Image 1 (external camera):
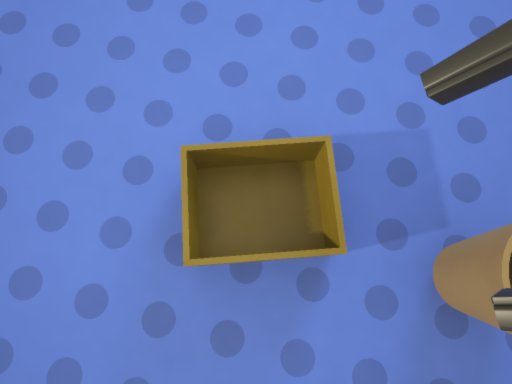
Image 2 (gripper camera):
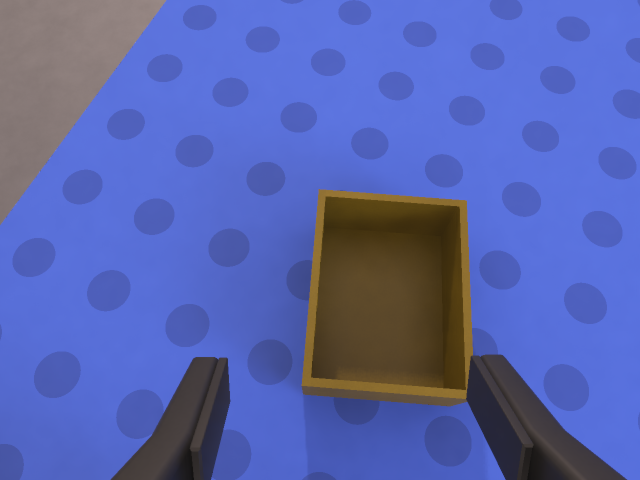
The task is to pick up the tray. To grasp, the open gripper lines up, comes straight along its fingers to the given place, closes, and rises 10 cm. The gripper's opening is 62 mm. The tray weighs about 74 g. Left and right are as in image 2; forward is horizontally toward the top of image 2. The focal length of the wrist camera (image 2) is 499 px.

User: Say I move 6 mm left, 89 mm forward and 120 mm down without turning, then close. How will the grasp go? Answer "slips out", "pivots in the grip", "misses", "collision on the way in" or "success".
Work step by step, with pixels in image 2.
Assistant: Open fingertips: (262, 238) and (375, 238)
Their height above the table: 31 mm
Way in: clear.
The fingers overlap it by 23 mm from their tips.
Width at the pads: 5 mm
Once gripped, the pads press on it head-on.
Weight: about 74 g
Center of mass: (383, 300)
The pads can hold that.
Answer: success

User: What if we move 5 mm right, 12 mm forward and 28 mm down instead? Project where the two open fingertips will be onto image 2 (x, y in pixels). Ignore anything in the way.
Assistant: (259, 352) and (452, 351)

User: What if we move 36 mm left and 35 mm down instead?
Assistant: (134, 392) and (327, 390)
